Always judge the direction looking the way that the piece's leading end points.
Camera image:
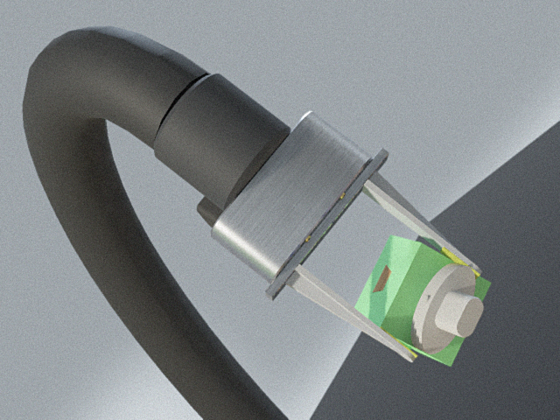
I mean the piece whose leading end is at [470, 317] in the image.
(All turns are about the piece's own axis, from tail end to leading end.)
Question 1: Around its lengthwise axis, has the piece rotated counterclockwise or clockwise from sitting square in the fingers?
Clockwise
